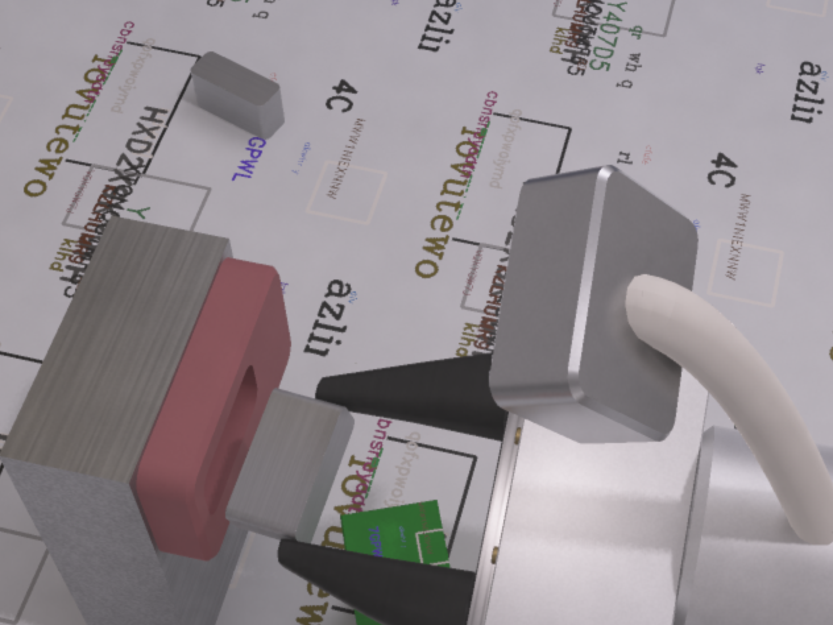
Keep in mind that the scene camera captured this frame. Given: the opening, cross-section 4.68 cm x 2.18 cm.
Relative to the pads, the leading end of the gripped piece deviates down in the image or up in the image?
Up
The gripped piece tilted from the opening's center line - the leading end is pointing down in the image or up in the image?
Up
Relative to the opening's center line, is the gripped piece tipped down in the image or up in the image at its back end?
Down
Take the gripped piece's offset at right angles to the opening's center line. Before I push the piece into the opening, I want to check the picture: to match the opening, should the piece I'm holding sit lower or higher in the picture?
higher
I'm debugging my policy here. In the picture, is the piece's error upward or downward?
Downward
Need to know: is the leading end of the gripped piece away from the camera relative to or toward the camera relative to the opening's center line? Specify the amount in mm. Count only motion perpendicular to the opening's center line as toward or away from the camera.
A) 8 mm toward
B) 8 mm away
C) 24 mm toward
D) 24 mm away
C
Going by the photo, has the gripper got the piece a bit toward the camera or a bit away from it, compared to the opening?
A bit toward the camera, 24 mm.
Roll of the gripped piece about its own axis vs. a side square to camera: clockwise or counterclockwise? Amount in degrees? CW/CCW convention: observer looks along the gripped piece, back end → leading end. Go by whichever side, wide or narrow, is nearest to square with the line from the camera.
Clockwise, 11.2°
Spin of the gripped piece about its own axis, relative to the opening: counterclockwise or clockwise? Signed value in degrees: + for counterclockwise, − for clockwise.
14.8
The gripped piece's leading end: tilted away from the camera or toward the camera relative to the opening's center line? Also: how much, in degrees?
Away, 7.5°
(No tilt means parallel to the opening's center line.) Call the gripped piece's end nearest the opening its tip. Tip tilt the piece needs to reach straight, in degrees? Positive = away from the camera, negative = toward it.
-7.5°
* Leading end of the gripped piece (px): (257, 457)
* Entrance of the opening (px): (231, 439)
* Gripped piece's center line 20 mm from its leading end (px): (320, 475)
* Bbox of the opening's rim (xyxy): [201, 357, 259, 522]
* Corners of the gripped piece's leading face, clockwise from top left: (274, 384), (289, 402), (240, 529), (223, 516)
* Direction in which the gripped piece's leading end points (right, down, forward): [-0.94, -0.25, 0.23]
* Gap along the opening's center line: 15 mm
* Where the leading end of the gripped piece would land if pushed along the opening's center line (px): (207, 447)
